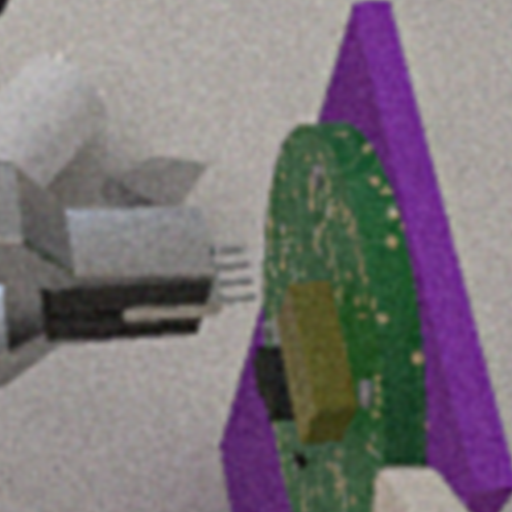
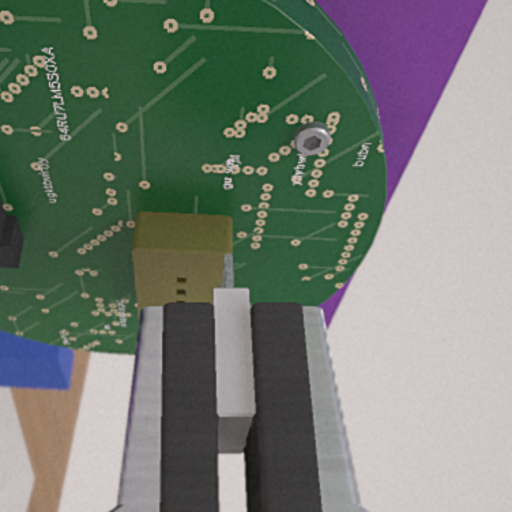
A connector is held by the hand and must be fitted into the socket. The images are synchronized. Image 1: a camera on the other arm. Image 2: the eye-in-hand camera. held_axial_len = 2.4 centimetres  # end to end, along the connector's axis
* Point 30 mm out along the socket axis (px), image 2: (171, 465)
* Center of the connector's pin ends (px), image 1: (250, 273)
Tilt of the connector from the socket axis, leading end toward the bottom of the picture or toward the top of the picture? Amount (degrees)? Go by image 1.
1 deg down
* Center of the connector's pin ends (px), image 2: (225, 278)
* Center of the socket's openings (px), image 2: (180, 298)
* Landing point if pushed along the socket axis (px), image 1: (285, 270)
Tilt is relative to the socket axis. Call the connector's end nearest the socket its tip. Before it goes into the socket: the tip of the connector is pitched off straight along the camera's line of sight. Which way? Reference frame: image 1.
Away from the lens
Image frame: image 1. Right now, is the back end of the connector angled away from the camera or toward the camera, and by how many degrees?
Toward the camera, 2 degrees
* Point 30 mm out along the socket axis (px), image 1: (130, 375)
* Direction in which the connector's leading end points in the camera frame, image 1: [1.00, -0.04, 0.06]
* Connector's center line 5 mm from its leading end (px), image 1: (223, 274)
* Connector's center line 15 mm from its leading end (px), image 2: (229, 372)
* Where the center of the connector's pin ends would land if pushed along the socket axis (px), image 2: (226, 242)
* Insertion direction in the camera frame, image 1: [1.00, -0.07, 0.02]
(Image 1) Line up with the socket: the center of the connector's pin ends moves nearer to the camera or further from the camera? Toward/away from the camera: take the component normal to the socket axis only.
Nearer
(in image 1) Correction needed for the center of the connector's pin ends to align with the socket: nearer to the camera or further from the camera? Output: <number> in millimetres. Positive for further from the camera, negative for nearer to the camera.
-1.6
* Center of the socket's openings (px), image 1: (294, 363)
